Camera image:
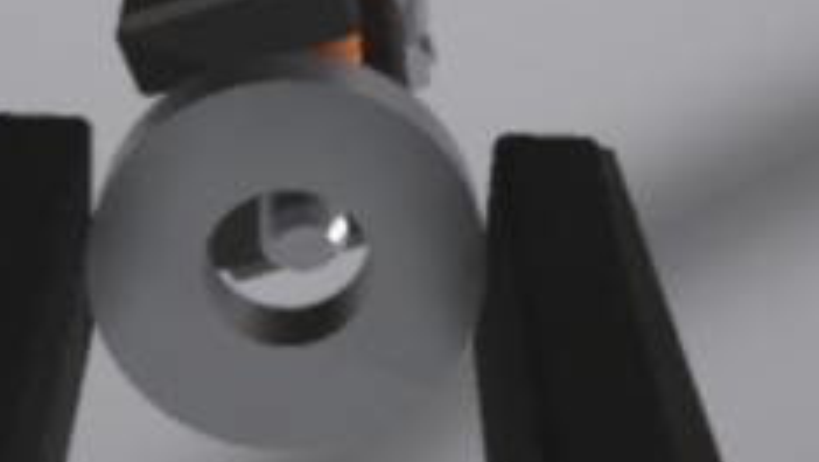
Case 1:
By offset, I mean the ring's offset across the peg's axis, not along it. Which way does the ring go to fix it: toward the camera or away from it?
Away from the camera, 11.1 mm.
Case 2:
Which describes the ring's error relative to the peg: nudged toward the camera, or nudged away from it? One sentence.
It's nudged toward the camera.
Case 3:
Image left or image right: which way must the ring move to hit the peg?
Image right
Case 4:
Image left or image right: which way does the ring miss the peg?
Image left
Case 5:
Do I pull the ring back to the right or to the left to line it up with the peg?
right
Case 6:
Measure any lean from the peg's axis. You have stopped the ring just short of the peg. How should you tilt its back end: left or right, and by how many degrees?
Right, 2.2°
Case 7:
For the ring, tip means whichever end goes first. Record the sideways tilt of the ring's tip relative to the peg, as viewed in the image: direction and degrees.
Right, 2.2°
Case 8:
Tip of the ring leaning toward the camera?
No
